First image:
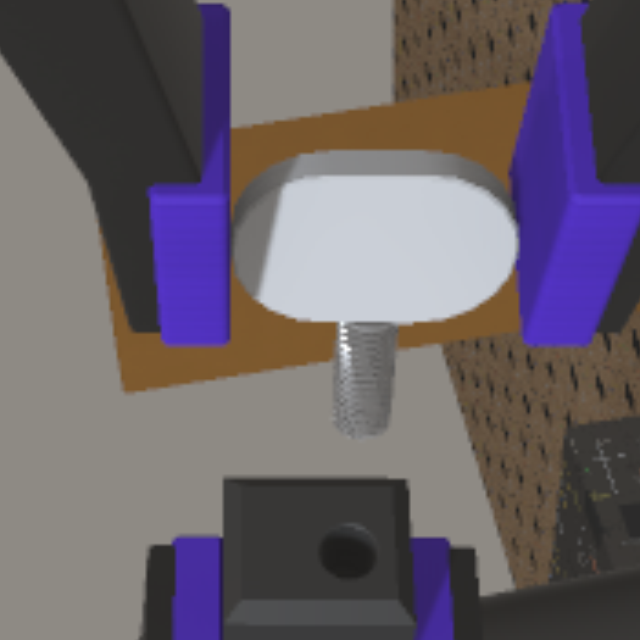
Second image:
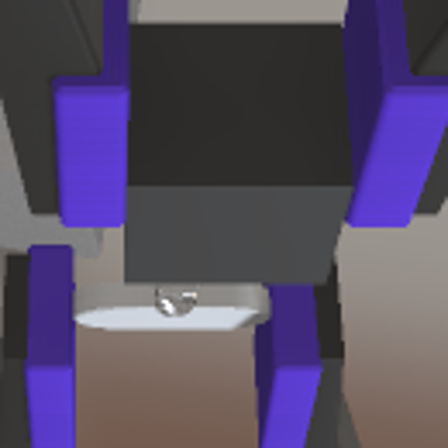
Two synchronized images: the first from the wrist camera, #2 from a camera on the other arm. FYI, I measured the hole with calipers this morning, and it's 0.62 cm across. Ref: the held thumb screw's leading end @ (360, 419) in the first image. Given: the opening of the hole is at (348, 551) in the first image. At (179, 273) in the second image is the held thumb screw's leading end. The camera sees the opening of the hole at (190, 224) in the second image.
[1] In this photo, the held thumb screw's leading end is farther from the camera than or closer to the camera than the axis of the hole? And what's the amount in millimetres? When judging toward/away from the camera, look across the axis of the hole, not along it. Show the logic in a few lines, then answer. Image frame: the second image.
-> The second image: tip at (179, 273), hole at (190, 224)
The first image: tip at (360, 419), hole at (348, 551)
Let g be the gap along the axis, d the offset away from the second image's camera, and s the offset to the right in the second image
s ≈ -0.7 mm
In the second image it looks 5.9 mm out along the axis: 0.42 g - 0.91 d = 5.9
In the first image it looks 13.2 mm out along the axis: 0.42 g + 0.88 d - 0.23 s = 13.2
Solving: g = 22.7 mm, d = 4.0 mm
Answer: farther, 4.0 mm

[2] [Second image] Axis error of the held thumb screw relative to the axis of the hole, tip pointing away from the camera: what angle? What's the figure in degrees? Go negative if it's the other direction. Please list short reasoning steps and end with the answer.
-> Tip at (179, 273)
30 mm back along its center line: (169, 313)
If it were straight, that would be at (170, 361)
The difference has a component of 46.2 px farther from the camera
At about 6.93 px/mm, that's 46.2 / 6.93 = 6.7 mm
Its tail end leans asin(6.7 / 30) = 13° that way, so its tip points closer to the camera
Answer: -13

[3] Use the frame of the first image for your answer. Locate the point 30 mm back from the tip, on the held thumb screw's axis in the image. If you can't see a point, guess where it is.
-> (376, 194)

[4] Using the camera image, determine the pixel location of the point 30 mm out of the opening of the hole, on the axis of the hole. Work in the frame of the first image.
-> (364, 418)

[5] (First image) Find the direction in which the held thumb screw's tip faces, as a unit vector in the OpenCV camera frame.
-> [0.02, 0.73, 0.69]

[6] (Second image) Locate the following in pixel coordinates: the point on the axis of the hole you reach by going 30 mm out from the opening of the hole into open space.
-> (179, 328)

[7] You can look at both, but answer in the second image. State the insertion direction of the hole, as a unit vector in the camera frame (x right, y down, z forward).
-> [0.00, -0.47, -0.88]

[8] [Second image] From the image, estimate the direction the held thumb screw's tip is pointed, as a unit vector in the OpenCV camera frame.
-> [0.00, -0.26, -0.97]

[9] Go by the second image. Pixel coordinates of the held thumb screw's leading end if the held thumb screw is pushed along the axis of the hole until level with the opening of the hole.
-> (187, 190)

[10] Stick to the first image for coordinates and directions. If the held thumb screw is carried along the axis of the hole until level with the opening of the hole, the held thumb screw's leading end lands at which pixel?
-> (349, 517)

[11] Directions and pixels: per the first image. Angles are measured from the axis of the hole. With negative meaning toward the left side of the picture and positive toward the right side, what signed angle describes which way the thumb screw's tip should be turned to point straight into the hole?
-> -2°

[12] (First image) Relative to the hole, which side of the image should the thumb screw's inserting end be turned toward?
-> Left

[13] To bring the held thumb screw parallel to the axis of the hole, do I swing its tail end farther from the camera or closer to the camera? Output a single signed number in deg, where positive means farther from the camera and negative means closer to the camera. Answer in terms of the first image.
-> -13

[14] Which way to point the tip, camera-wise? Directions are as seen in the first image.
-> Away from the camera.
